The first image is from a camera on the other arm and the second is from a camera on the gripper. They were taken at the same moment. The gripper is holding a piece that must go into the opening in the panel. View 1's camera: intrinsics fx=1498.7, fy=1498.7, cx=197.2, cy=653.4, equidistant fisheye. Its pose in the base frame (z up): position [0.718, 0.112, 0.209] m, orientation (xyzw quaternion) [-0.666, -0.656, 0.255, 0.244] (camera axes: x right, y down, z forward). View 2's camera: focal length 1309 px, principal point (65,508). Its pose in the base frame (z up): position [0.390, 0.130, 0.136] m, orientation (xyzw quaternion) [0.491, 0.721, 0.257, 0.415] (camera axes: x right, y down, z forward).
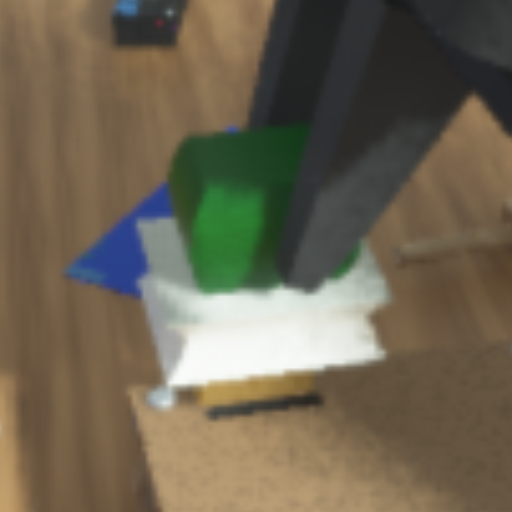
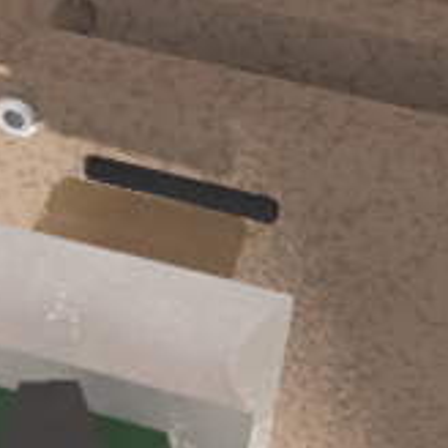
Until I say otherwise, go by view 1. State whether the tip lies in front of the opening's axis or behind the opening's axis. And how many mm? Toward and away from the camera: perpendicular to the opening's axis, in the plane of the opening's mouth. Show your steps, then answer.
View 1: tip at (254,392), opening at (265,406)
View 2: tip at (152,207), opening at (179,188)
Let g be the gap along the axis, d the offset away from view 1's camera, and s the offset to the right in view 1
s ≈ -2.0 mm
In view 1 it looks 2.5 mm out along the axis: 0.78 g + 0.63 d = 2.5
In view 2 it looks 3.0 mm out along the axis: 0.69 g - 0.72 d - 0.02 s = 3.0
Solving: g = 3.7 mm, d = -0.6 mm
Answer: 0.6 mm in front
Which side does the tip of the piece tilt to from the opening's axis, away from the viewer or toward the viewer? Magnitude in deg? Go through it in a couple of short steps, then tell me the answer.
Tip at (254,392)
50 mm back along its center line: (265,178)
If it were straight, that would be at (256,164)
The difference has a component of 13.1 px toward the viewer
At about 2.95 px/mm, that's 13.1 / 2.95 = 4.4 mm
Its rear end leans asin(4.4 / 50) = 5° that way, so its tip points away from the viewer
Answer: 5 deg away
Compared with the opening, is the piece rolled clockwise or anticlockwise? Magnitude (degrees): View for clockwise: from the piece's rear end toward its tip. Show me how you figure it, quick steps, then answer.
Across its tip, its midline runs from (199,400) to (309,385)
Matched to the opening, that would run from (199,400) to (309,385)
So it's rolled about 0°
Answer: 0 deg
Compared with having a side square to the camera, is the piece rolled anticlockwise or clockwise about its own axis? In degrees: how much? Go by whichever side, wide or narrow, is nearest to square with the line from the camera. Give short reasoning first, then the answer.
Across its tip, its midline runs from (199,400) to (309,385)
Square to the camera, that would run from (198,390) to (311,395)
So it's rolled about 15° anticlockwise
Answer: 15 deg anticlockwise
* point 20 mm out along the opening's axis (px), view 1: (266,321)
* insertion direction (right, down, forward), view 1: [0.02, 0.66, 0.75]
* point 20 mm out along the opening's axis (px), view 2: (121,314)
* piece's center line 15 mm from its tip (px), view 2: (108,310)
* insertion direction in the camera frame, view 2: [0.35, -0.78, 0.52]
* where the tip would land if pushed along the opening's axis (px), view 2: (162,185)
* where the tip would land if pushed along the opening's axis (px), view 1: (254,407)
